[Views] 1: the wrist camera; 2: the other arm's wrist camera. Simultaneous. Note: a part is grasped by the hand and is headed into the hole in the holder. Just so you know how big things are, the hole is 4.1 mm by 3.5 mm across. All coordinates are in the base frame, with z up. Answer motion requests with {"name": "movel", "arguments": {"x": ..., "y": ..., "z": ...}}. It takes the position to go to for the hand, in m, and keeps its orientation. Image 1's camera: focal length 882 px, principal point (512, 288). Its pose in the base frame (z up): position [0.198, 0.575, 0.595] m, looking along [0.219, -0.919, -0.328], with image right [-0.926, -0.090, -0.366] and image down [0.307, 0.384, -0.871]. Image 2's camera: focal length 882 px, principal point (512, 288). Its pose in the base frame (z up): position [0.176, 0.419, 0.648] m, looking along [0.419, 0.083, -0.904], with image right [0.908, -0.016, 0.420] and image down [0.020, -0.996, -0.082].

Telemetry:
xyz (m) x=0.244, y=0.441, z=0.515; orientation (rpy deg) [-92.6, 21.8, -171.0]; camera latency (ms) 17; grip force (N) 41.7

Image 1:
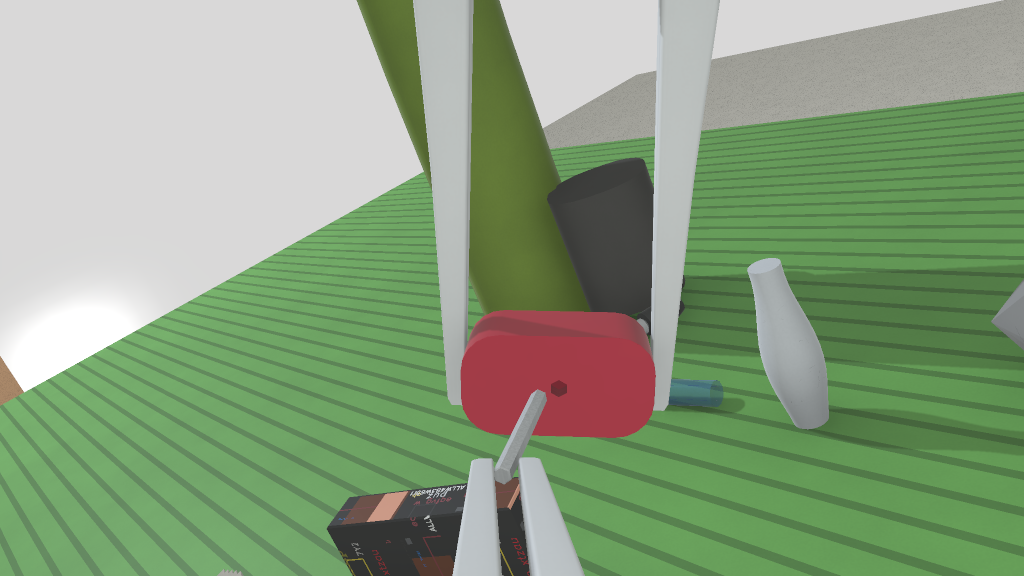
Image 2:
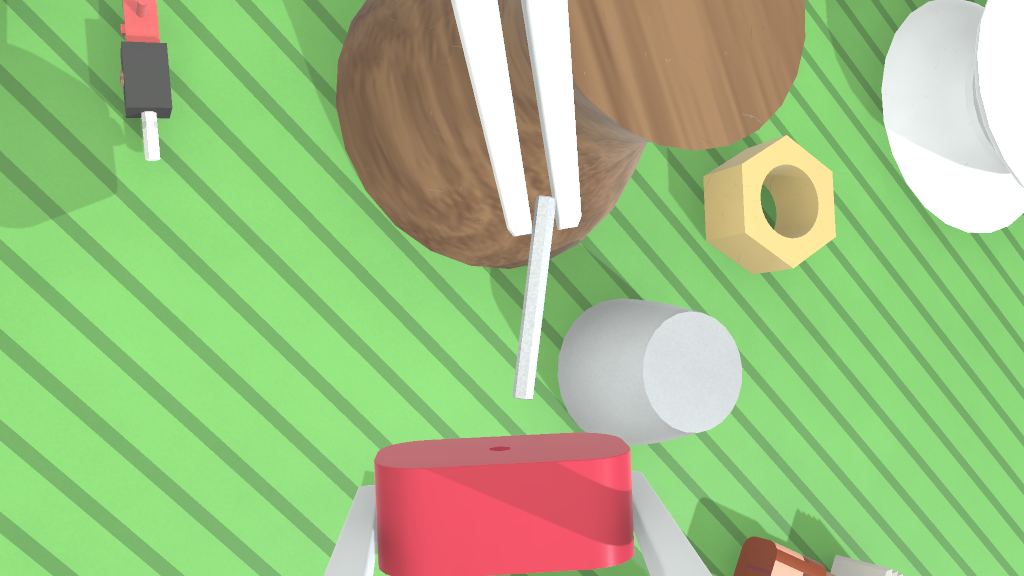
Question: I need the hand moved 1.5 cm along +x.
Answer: {"name": "movel", "arguments": {"x": 0.259, "y": 0.441, "z": 0.515}}

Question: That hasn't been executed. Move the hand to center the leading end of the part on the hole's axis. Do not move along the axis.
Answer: {"name": "movel", "arguments": {"x": 0.241, "y": 0.441, "z": 0.512}}
